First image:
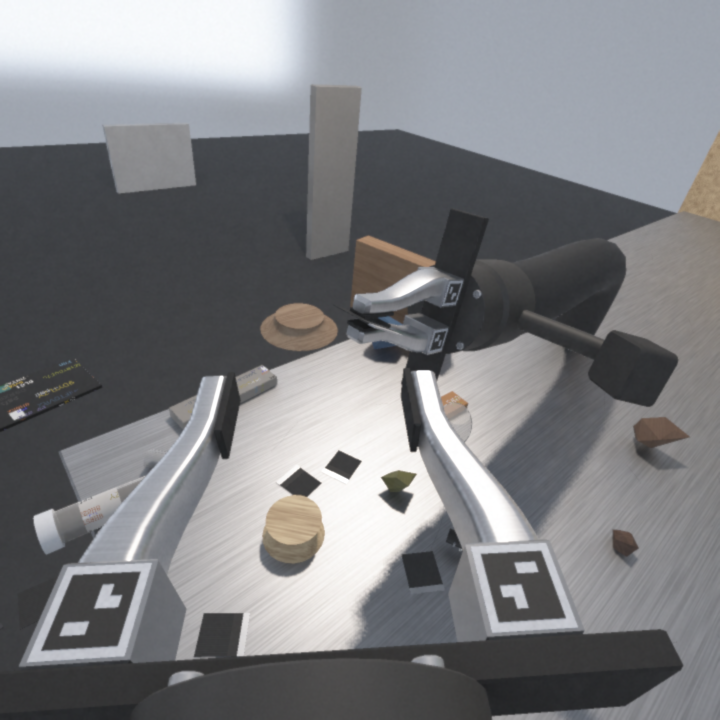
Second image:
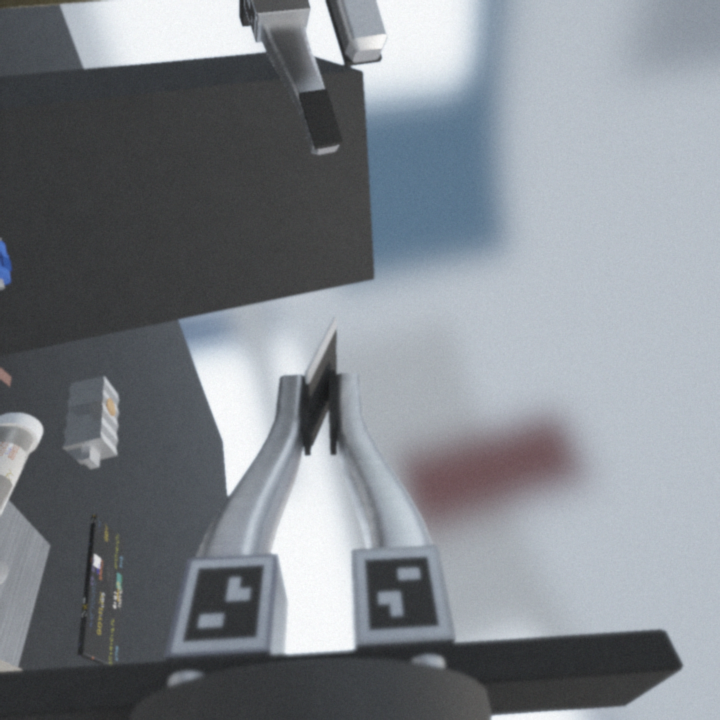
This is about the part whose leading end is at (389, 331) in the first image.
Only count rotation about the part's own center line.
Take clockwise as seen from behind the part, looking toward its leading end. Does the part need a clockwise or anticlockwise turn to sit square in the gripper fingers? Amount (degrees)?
17° clockwise
